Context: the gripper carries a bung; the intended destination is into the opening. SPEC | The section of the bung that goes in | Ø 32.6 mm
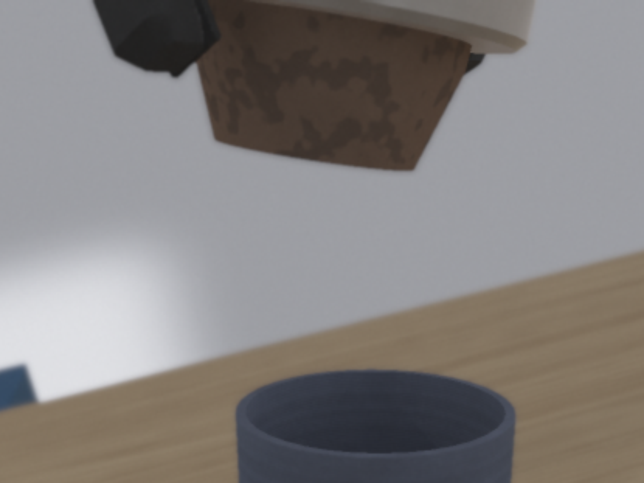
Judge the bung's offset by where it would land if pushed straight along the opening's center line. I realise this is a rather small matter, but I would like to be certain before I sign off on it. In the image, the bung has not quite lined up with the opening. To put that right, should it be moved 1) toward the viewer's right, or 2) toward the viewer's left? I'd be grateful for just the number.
1
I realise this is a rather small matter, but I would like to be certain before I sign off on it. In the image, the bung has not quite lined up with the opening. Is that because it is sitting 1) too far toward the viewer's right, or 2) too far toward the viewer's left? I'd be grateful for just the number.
2
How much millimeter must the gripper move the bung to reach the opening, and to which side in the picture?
8 mm to the right
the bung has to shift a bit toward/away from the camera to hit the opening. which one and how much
toward, 6 mm
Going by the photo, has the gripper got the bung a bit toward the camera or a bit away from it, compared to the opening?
A bit away from the camera, 6 mm.
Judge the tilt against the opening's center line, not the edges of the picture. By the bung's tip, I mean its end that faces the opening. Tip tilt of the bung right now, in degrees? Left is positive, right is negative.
+8°
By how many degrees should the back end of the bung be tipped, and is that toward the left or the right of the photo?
8°, toward the left.
